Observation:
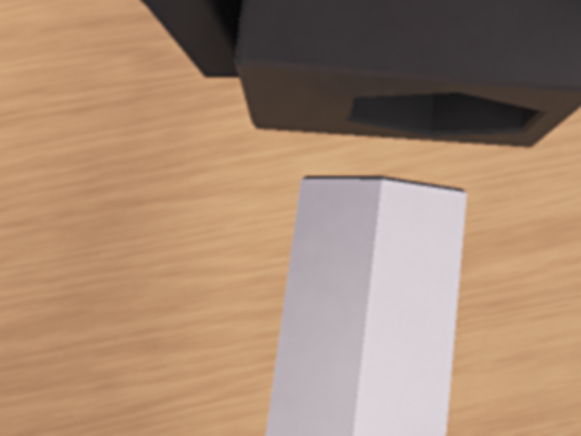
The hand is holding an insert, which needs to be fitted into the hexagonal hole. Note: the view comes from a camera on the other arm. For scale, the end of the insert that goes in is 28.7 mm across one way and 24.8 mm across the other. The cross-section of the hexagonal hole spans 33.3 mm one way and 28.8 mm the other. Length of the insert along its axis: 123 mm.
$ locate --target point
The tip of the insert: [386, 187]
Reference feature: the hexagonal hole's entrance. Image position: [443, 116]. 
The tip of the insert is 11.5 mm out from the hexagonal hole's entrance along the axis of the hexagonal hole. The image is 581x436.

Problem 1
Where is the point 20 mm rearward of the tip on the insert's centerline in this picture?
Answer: [371, 320]
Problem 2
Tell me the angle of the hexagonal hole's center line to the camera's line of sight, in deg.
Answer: 78
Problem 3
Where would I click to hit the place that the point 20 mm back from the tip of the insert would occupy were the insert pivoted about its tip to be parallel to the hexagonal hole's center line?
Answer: [376, 321]
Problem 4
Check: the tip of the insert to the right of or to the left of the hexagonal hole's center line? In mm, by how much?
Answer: 8 mm left
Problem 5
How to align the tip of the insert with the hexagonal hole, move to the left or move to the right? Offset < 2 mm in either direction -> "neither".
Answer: right
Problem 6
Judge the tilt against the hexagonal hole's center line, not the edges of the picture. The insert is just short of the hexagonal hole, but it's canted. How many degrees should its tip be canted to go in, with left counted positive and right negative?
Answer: +2°
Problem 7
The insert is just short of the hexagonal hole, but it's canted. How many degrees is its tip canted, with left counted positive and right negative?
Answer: -2°
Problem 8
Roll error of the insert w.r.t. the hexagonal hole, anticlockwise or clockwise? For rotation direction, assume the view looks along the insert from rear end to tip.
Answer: anticlockwise
